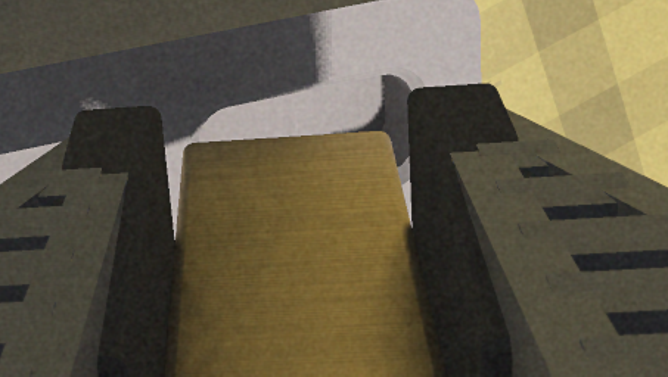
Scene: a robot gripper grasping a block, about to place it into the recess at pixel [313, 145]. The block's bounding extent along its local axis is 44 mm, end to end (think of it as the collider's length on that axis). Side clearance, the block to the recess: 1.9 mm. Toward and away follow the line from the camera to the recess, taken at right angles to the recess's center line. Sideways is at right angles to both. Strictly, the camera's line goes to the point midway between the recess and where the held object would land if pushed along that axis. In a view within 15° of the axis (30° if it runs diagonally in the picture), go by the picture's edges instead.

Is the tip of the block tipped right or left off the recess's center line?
Right

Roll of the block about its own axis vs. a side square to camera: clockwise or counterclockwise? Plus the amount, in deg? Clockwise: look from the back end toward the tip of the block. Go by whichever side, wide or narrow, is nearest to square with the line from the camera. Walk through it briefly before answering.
Across its tip, its midline runs from x=197, y=169 to x=378, y=158
Square to the camera, that would run from x=197, y=169 to x=378, y=158
So it's rolled about 0°
Answer: 0°

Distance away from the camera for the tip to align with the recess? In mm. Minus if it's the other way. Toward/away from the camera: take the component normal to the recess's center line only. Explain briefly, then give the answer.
Tip at x=287, y=164, recess at x=313, y=145
Gap along the axis ≈ 8.4 mm
Pushed straight in, it lands at x=249, y=124
Its miss has a component of 59.9 px closer to the camera
Scale that way ≈ 10.13 px/mm
Offset = 59.9 / 10.13 = 5.9 mm
Answer: 5.9

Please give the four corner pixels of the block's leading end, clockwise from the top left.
x=195, y=148, x=377, y=136, x=379, y=180, x=199, y=191

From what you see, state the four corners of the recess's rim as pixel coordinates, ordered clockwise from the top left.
x=199, y=118, x=417, y=72, x=420, y=171, x=208, y=219

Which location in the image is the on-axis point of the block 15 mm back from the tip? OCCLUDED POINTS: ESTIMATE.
x=294, y=264

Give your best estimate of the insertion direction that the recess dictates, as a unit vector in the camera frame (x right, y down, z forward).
[-0.28, -0.30, 0.91]

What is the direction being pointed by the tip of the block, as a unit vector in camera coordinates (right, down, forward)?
[0.06, -0.35, 0.93]
